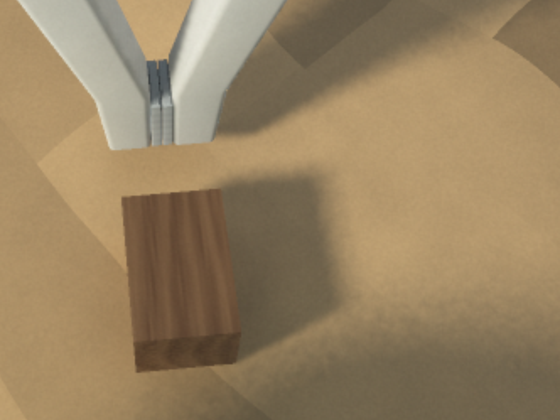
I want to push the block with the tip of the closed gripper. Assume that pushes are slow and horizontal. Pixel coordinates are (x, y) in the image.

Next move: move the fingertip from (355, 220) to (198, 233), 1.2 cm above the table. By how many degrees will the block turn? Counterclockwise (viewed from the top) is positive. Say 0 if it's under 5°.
36

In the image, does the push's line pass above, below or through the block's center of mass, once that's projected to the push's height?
Above it

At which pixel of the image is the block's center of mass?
(178, 280)

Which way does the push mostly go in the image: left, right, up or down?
left
